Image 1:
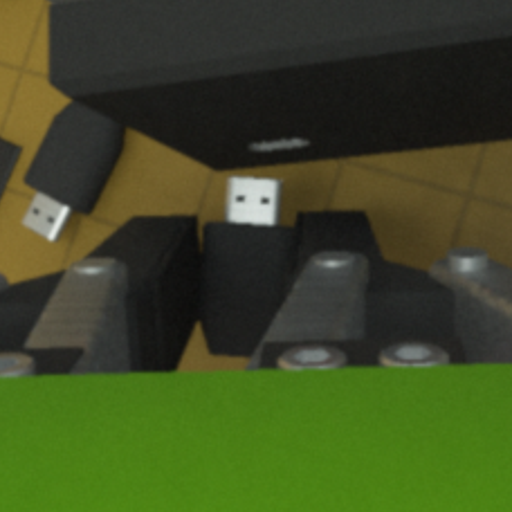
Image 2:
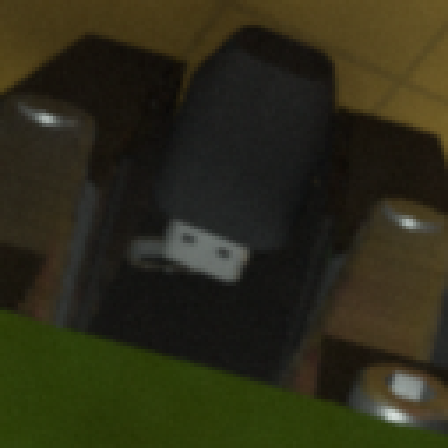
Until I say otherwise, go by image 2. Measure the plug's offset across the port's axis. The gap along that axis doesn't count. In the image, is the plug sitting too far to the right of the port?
Yes
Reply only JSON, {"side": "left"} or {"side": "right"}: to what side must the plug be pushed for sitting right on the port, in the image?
{"side": "left"}
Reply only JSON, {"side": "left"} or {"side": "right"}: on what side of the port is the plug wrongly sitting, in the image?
{"side": "right"}
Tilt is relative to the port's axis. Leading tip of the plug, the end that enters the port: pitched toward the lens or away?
Toward the lens
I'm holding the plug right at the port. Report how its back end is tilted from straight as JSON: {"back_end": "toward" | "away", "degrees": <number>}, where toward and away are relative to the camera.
{"back_end": "away", "degrees": 4}
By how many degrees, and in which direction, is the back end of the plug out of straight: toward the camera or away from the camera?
4°, away from the camera
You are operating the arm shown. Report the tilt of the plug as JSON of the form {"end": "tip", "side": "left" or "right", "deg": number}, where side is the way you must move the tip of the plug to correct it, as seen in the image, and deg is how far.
{"end": "tip", "side": "right", "deg": 6}
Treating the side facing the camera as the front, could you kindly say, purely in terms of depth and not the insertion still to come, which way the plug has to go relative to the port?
Toward the back
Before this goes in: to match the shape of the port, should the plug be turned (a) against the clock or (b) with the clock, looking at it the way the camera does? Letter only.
a
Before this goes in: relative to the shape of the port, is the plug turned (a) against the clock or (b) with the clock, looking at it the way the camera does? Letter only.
b
